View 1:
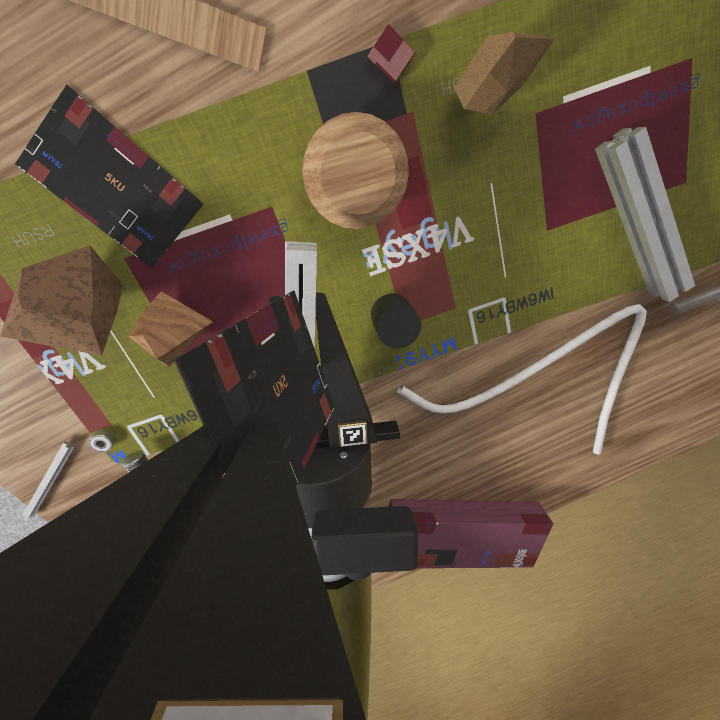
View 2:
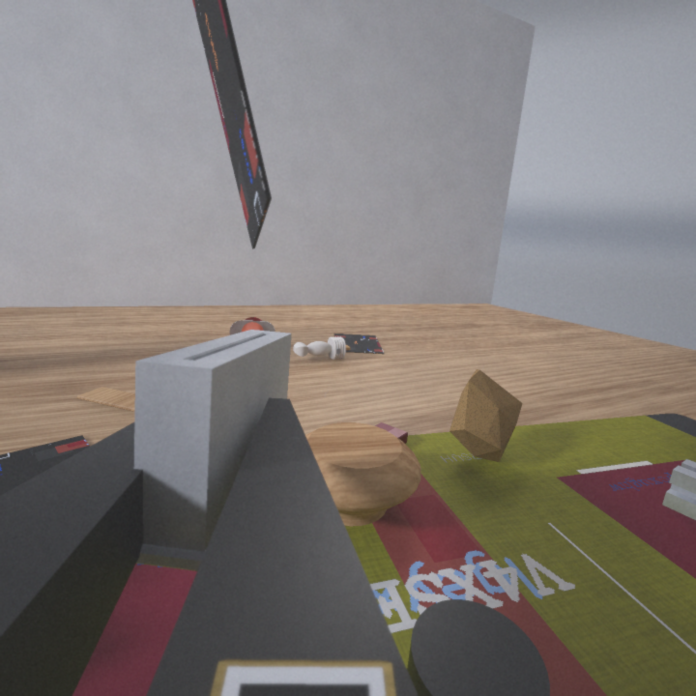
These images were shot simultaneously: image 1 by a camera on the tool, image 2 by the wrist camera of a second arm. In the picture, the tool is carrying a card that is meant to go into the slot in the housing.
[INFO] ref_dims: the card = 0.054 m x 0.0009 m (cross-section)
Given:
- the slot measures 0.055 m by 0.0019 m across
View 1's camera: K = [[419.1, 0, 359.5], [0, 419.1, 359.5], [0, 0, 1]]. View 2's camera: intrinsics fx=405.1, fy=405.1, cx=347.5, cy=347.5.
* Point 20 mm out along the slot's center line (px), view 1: (300, 332)
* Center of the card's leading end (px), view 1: (314, 351)
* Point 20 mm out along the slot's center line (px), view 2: (241, 265)
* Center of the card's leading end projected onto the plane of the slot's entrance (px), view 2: (253, 347)
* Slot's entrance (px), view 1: (300, 321)
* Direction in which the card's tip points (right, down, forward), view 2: [0.21, 0.97, 0.14]
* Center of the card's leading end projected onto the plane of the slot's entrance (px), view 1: (312, 333)
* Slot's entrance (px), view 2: (237, 342)
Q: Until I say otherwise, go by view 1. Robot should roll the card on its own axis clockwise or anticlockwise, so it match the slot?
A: clockwise
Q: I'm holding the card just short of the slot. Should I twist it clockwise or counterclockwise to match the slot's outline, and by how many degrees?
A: Clockwise, 20 degrees.
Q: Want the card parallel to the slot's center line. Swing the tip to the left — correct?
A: Yes
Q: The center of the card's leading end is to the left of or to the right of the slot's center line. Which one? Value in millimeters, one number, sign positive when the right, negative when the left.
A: +5.5
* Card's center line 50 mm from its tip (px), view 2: (205, 1)
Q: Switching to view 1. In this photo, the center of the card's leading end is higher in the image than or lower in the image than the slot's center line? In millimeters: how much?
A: Lower, 6.1 mm
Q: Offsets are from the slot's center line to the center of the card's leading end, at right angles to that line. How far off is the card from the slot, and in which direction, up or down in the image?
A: 6.1 mm down
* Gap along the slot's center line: 28.0 mm
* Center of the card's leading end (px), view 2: (259, 231)
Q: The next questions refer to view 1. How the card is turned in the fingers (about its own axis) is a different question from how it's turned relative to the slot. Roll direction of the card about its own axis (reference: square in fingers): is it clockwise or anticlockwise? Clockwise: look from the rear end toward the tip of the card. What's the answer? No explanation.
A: Anticlockwise
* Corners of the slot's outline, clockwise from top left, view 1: (299, 265), (303, 265), (301, 373), (297, 373)
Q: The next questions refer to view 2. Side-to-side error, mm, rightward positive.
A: 3.8 mm
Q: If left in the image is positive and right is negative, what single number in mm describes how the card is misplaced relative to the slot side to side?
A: -3.8 mm
